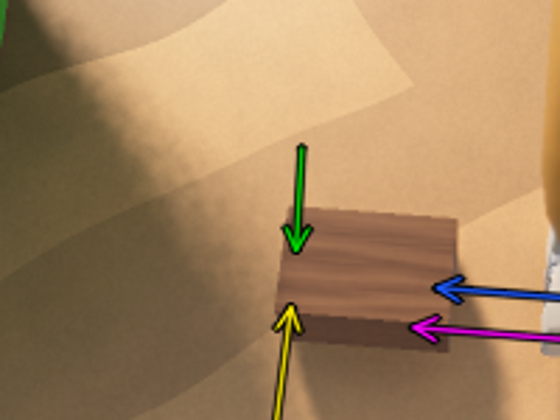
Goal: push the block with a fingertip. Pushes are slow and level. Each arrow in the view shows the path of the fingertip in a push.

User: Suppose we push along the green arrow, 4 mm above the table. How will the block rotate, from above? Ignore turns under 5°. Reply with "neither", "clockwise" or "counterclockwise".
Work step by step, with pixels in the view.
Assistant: The push goes from [301, 147] to [296, 250].
In the view, it goes mostly down.
The center of mass is at [371, 281]. Projected to the push's height, it's at [373, 290].
The push's line passes left of the center of mass.
Pushing down, left of the center of mass, turns it counterclockwise.
Answer: counterclockwise
